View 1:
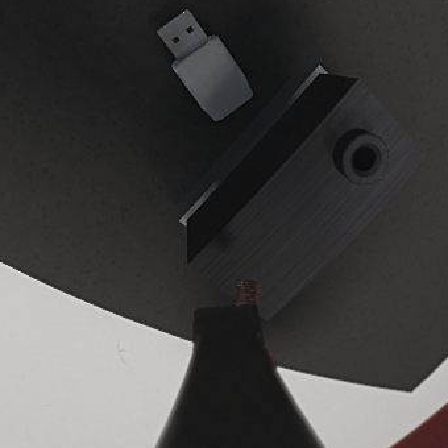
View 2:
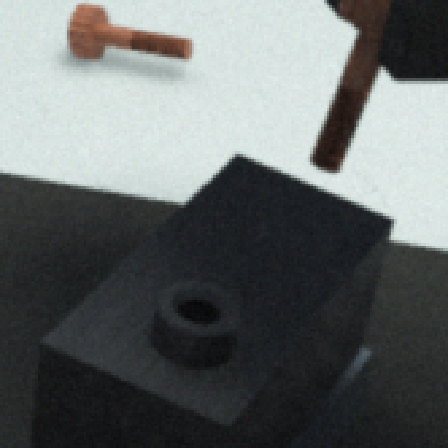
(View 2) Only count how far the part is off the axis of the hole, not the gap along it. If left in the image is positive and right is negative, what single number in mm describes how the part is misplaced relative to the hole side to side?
-15.3 mm
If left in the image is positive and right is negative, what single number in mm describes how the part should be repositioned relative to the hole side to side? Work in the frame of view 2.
+15.3 mm
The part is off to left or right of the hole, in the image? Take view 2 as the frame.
Right
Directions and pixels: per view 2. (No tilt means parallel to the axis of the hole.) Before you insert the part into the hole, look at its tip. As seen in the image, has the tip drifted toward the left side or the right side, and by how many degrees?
The left side, 8 degrees
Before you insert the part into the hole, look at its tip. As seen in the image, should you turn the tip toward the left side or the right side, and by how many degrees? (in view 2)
The right side, 8 degrees
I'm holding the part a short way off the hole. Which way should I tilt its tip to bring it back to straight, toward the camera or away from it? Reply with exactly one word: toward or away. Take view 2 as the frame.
away
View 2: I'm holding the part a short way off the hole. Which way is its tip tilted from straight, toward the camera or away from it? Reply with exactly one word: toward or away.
toward
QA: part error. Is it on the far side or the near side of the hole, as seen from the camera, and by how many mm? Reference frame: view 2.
Far side, 41.1 mm
